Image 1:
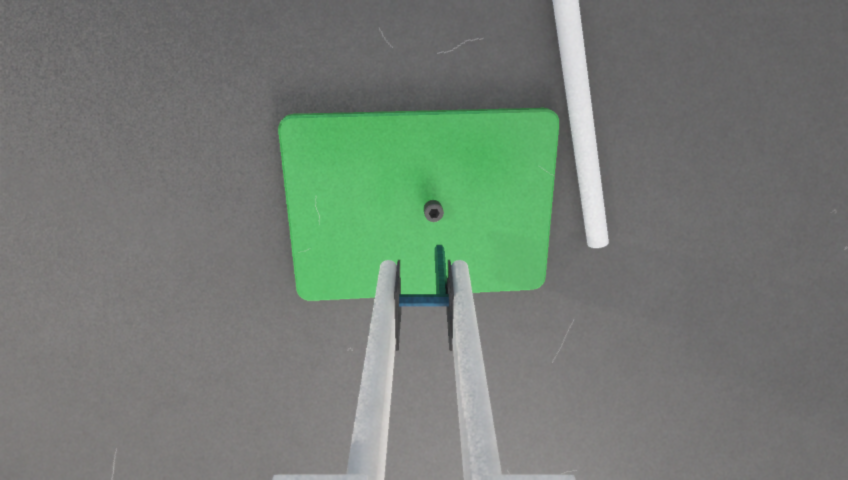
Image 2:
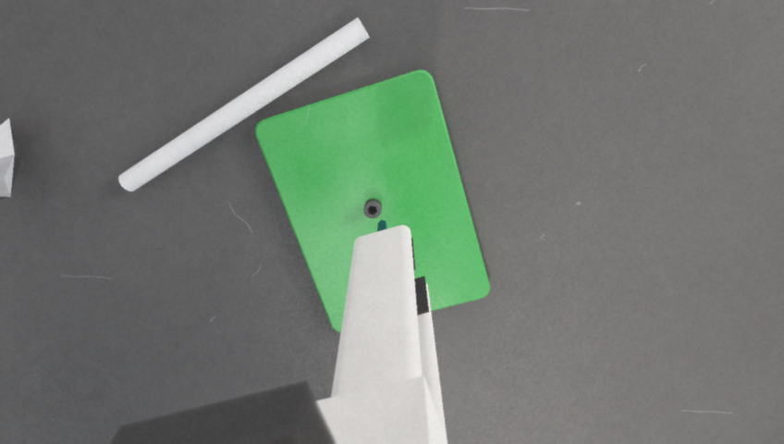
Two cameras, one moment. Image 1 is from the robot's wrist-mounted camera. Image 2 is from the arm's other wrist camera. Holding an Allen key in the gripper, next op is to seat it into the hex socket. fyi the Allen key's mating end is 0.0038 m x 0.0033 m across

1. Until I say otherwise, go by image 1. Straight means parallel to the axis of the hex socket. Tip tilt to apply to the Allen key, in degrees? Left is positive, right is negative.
+5°
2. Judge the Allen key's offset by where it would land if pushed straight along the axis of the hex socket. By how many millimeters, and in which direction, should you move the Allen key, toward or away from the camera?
5.5 mm toward the camera
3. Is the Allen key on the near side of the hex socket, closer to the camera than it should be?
No
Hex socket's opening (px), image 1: (434,213)
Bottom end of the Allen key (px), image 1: (439,248)
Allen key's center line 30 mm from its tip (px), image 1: (441,288)
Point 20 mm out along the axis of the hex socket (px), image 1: (439,232)
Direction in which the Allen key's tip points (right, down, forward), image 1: [0.00, -0.41, 0.91]
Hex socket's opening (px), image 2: (372,210)
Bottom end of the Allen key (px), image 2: (382,223)
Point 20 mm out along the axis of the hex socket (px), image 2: (368,226)
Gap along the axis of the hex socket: 20.8 mm
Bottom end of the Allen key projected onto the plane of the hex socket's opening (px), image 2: (385,207)
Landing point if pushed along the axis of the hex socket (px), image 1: (433,227)
